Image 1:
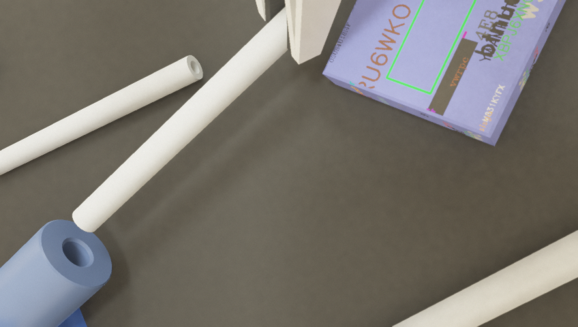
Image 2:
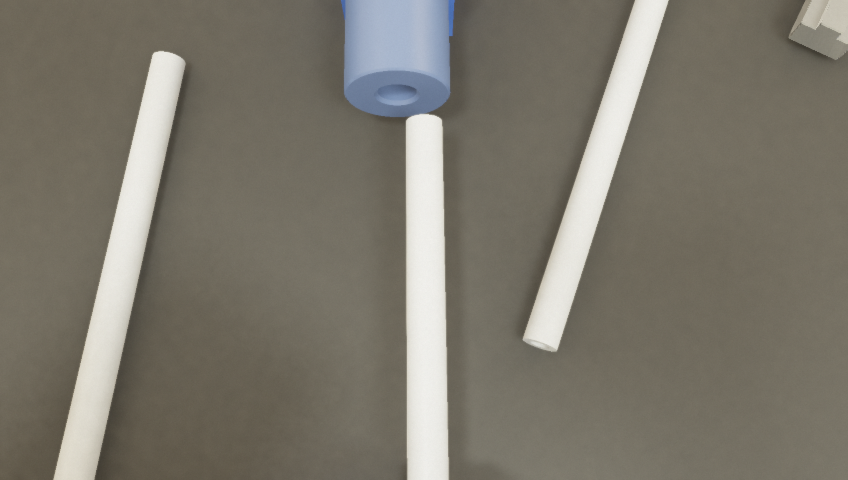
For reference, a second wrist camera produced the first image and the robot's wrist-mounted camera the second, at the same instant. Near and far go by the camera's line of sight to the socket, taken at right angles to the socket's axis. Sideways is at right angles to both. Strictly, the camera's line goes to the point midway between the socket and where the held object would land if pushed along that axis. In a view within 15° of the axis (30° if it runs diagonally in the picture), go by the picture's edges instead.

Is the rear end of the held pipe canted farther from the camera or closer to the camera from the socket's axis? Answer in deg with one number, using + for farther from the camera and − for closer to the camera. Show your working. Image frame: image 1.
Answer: Tip at (84,220)
50 mm back along its center line: (225,87)
If it were straight, that would be at (225,87)
The difference has a component of 0.0 px farther from the camera
At about 1.09 px/mm, that's 0.0 / 1.09 = 0.0 mm
Its rear end leans asin(0.0 / 50) = 0° that way
Final answer: 0
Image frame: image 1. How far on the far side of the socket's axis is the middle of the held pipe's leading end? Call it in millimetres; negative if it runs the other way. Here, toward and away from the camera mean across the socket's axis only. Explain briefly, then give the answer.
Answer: Image 1: tip at (84,220), socket at (78,252)
Image 2: tip at (424,122), socket at (397,95)
Let g be the gap along the axis, d the offset away from image 1's camera, and s the offset downward in image 1
s ≈ -4.5 mm
In image 1 it looks 6.4 mm out along the axis: 0.8 g + 0.6 d + 0.01 s = 6.4
In image 2 it looks 5.2 mm across the axis (right is positive): 0.6 d - 0.8 s = 5.2
Solving: g = 6.1 mm, d = 2.7 mm
Final answer: +2.7
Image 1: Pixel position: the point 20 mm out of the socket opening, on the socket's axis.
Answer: (130,203)
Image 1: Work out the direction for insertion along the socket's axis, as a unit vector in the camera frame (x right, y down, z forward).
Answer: [-0.73, 0.63, 0.25]
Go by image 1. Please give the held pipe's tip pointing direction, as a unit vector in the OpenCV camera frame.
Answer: [-0.73, 0.63, 0.25]
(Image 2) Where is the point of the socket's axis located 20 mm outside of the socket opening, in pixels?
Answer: (397,191)
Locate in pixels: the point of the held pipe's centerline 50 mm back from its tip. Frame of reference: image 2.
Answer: (426,383)
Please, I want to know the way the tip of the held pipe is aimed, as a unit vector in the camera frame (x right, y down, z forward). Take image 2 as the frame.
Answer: [-0.01, -0.96, 0.27]
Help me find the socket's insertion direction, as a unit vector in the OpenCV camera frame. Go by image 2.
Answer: [-0.01, -0.96, 0.27]
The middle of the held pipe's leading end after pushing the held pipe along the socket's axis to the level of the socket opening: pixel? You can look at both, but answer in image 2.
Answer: (423,94)
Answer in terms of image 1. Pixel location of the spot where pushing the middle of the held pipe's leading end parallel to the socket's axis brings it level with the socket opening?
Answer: (69,235)
